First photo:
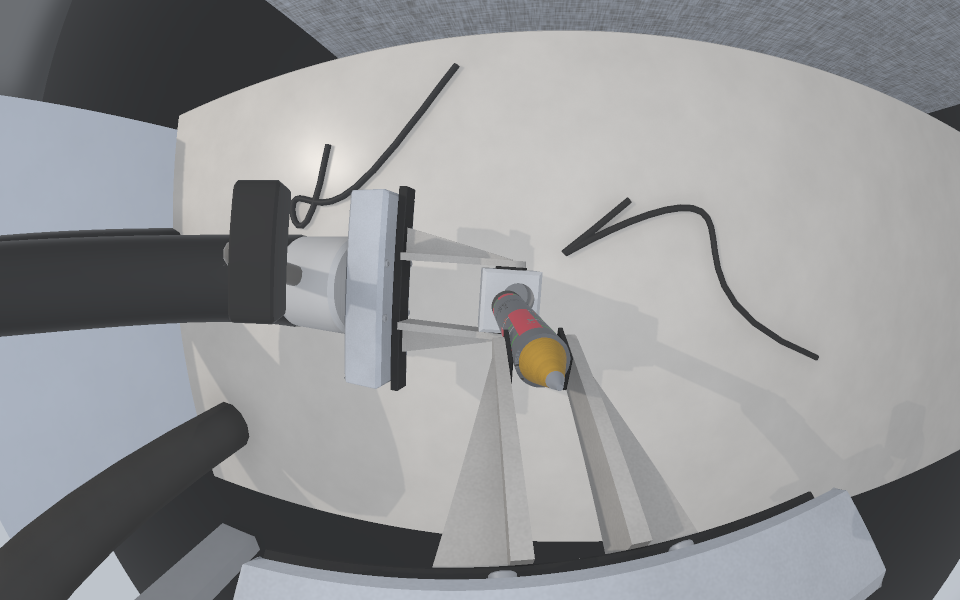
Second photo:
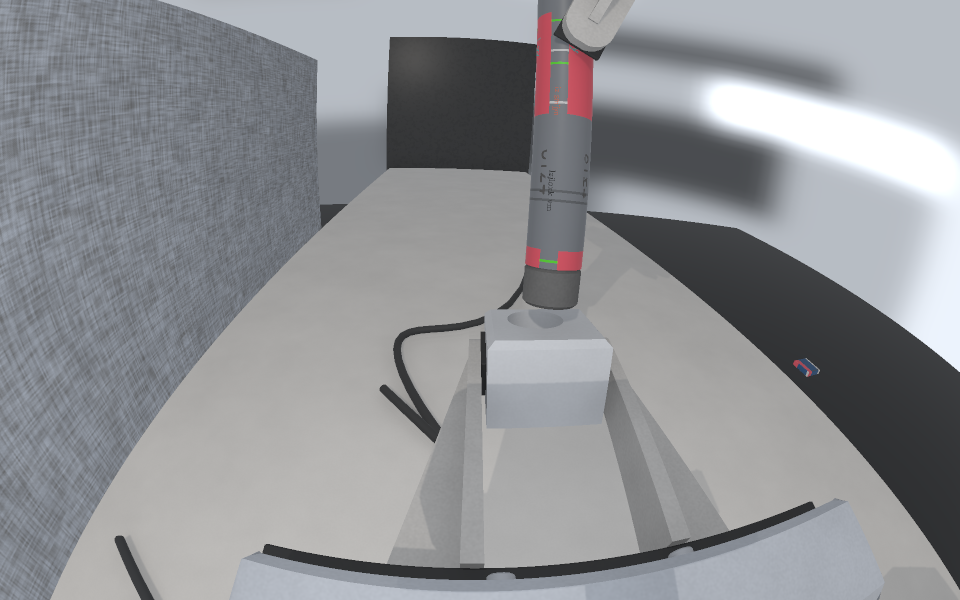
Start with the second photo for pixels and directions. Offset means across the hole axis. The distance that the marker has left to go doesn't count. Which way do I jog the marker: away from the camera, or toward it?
away
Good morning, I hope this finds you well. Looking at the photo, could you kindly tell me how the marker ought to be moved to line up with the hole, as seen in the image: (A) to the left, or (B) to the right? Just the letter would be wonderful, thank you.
A
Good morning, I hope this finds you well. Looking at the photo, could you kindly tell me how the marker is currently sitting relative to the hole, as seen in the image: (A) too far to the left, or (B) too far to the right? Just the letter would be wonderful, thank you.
B
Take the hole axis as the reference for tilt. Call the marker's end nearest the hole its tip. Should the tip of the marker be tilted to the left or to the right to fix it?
The tip should be tilted to the right.
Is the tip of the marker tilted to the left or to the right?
The tip is tilted to the left.
